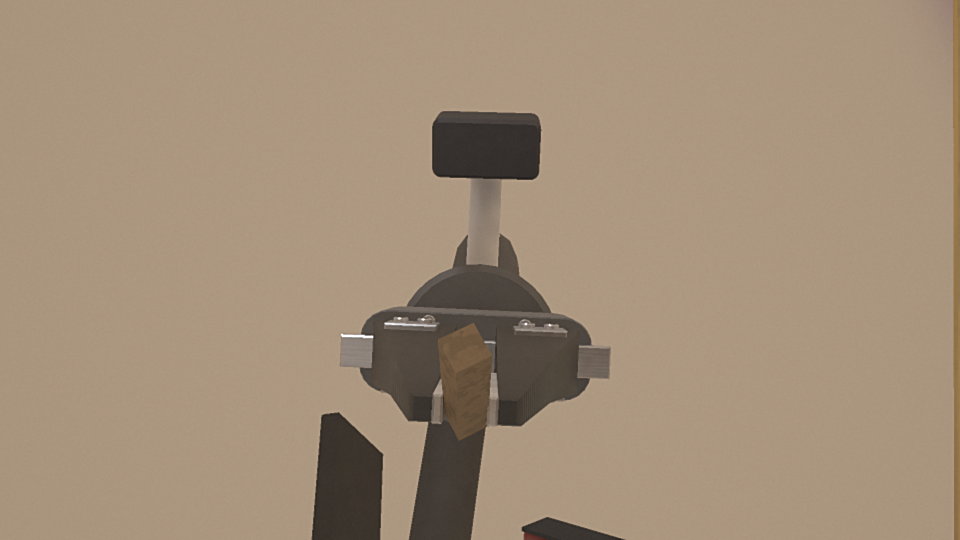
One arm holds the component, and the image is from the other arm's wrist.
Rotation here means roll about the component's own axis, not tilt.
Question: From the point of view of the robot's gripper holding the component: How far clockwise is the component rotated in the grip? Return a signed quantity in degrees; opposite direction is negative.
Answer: 30
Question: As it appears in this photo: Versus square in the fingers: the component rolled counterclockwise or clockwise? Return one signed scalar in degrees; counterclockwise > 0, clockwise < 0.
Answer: 30
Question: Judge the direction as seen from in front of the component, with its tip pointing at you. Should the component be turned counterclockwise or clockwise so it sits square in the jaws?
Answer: Clockwise
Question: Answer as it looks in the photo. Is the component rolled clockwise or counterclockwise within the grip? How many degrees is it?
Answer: 30° counterclockwise
